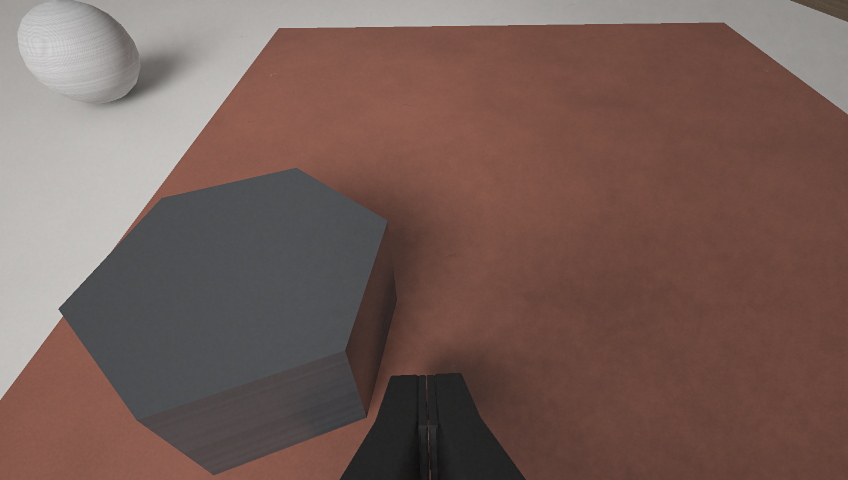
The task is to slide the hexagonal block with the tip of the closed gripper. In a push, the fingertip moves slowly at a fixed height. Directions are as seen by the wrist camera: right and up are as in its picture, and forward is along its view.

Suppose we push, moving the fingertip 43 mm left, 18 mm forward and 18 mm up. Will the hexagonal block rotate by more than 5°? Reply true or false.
false

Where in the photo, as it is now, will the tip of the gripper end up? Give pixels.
[282, 325]

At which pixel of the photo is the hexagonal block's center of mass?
[260, 303]

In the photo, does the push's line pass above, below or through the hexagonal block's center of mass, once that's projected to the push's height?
Through it
